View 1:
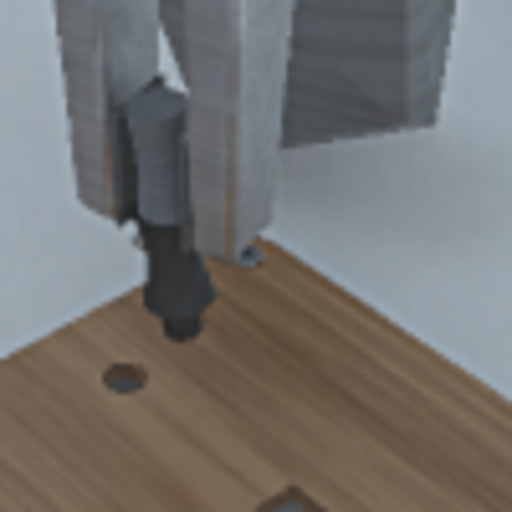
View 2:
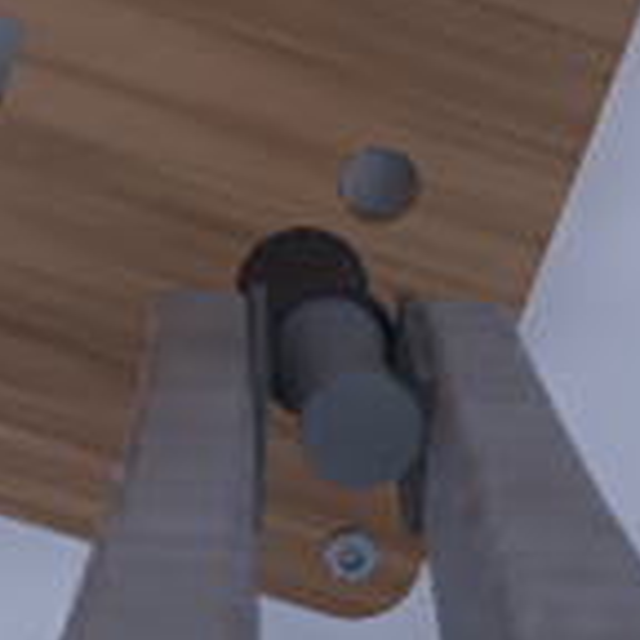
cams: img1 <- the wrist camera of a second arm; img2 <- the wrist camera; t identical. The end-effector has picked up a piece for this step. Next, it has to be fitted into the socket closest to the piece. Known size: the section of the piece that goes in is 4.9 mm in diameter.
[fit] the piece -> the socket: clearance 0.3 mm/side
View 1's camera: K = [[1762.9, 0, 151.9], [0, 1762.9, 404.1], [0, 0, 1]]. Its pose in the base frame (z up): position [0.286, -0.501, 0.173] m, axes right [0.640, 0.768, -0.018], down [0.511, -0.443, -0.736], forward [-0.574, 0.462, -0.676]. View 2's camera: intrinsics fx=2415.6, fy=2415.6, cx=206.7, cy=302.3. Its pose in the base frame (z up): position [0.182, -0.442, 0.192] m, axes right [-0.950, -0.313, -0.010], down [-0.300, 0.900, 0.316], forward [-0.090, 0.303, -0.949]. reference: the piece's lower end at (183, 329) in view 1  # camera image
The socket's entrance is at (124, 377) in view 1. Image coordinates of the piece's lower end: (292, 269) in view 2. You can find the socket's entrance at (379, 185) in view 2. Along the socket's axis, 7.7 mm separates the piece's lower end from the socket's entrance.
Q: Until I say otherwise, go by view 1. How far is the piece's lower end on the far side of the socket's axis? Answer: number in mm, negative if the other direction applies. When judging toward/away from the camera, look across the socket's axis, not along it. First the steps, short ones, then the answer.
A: View 1: tip at (183, 329), socket at (124, 377)
View 2: tip at (292, 269), socket at (379, 185)
Let g be the gap along the axis, d the offset away from view 1's camera, and s the offset to the right in view 1
s ≈ 7.3 mm
In view 1 it looks 5.4 mm out along the axis: 0.75 g + 0.66 d - 0.01 s = 5.4
In view 2 it looks 4.3 mm out along the axis: 0.28 g + 0.9 d + 0.33 s = 4.3
Solving: g = 7.5 mm, d = -0.2 mm
=> -0.2
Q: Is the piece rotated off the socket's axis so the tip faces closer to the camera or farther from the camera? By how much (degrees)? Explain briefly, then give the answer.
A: If it were straight, the piece would be seen about 50° from end-on
It's seen about 52° from end-on
Its tail end leans 52 - 50 = 2° farther from the camera, so its tip points closer to the camera
=> 2° closer
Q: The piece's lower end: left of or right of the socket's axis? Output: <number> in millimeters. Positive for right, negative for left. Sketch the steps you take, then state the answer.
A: Tip at (183, 329), socket at (124, 377)
Gap along the axis ≈ 7.7 mm
Pushed straight in, it lands at (183, 377)
Its miss has a component of 59.2 px right
Scale that way ≈ 8.11 px/mm
Offset = 59.2 / 8.11 = 7.3 mm
=> 7.3
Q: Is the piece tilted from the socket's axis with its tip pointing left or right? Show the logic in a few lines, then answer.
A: Tip at (183, 329)
30 mm back along its center line: (156, 114)
If it were straight, that would be at (181, 119)
The difference has a component of 24.7 px left
At about 9.16 px/mm, that's 24.7 / 9.16 = 2.7 mm
Its tail end leans asin(2.7 / 30) = 5° that way, so its tip points right
=> right
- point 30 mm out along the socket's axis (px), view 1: (117, 177)
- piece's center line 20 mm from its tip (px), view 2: (332, 365)
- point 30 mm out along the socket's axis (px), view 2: (409, 324)
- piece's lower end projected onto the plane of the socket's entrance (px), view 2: (289, 236)
